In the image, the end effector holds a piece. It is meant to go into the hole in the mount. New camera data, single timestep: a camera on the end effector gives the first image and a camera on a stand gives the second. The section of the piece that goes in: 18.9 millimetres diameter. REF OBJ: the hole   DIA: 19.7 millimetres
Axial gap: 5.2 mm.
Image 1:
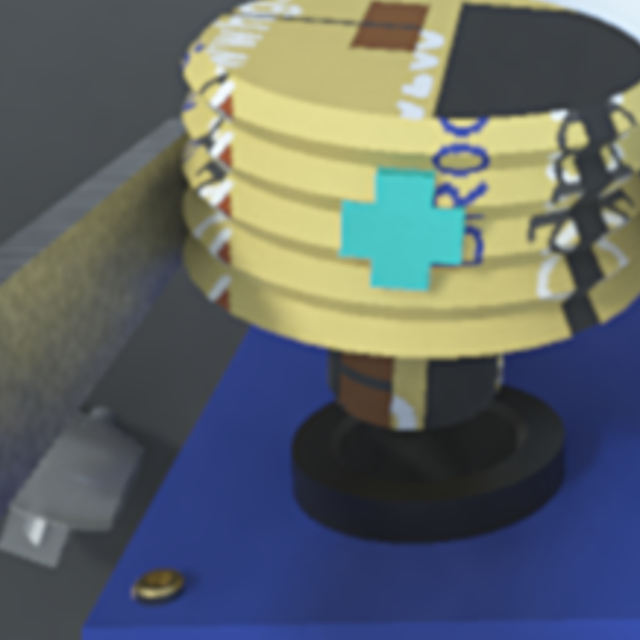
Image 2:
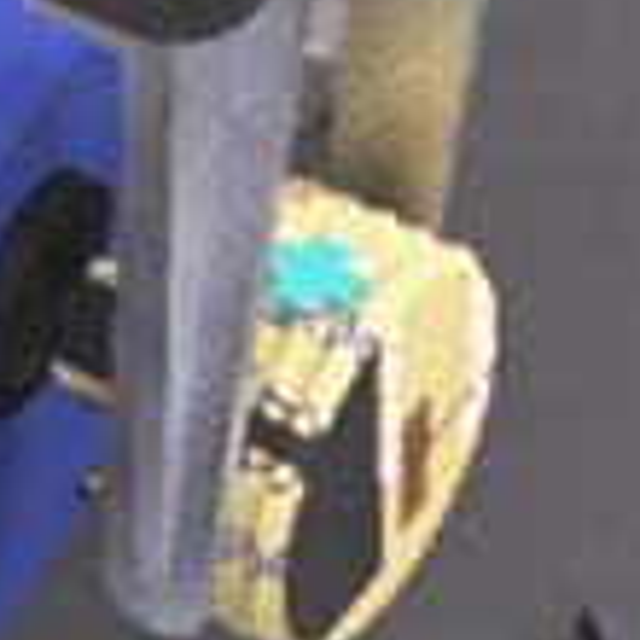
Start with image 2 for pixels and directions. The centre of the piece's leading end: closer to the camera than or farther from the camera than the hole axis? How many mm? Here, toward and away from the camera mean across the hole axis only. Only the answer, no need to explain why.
2 mm farther
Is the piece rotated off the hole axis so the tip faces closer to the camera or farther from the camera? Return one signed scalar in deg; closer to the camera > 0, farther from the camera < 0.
-8.0
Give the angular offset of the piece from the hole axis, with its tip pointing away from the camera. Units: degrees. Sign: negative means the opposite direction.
+8.0
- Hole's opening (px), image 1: (429, 433)
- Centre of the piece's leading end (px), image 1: (413, 383)
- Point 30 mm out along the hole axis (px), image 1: (421, 168)
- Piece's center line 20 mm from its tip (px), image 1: (422, 216)
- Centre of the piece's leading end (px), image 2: (97, 318)
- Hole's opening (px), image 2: (51, 301)
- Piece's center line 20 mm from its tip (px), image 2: (244, 389)
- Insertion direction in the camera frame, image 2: [-0.86, -0.36, 0.37]
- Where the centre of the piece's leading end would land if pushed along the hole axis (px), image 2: (58, 299)
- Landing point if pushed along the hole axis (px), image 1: (414, 428)
